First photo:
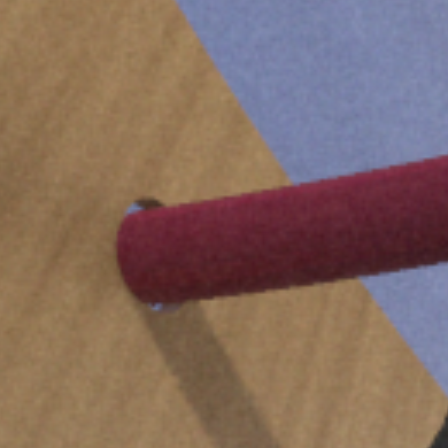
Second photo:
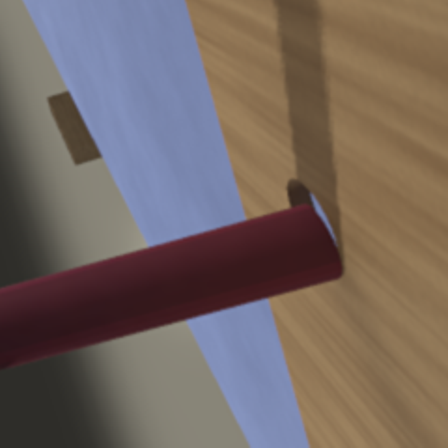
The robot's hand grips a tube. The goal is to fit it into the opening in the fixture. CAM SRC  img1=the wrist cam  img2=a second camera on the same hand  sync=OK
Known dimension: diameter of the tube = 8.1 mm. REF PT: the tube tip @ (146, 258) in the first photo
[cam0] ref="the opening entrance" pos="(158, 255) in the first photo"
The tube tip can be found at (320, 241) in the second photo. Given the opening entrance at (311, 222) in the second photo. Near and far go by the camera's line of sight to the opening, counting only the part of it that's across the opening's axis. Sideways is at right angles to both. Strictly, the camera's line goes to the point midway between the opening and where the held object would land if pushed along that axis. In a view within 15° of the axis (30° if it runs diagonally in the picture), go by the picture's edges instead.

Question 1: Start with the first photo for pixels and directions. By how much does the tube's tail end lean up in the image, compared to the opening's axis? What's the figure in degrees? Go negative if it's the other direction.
-1
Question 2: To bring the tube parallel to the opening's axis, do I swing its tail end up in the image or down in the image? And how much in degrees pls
up, 1 degree
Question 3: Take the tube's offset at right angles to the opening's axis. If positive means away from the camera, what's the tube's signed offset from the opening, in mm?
-2.1 mm
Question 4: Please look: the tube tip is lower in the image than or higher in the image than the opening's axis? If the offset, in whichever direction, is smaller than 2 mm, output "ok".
ok
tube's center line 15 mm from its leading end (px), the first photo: (299, 235)
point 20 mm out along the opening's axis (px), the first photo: (362, 218)
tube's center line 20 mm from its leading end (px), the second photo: (137, 291)
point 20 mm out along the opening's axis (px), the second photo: (132, 275)
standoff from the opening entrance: 0.2 mm
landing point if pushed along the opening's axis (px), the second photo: (322, 240)
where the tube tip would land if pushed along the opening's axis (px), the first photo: (143, 258)
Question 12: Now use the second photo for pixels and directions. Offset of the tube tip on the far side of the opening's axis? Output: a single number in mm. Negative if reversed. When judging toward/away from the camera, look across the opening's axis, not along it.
-0.7
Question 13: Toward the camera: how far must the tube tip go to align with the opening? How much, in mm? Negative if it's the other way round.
-0.7
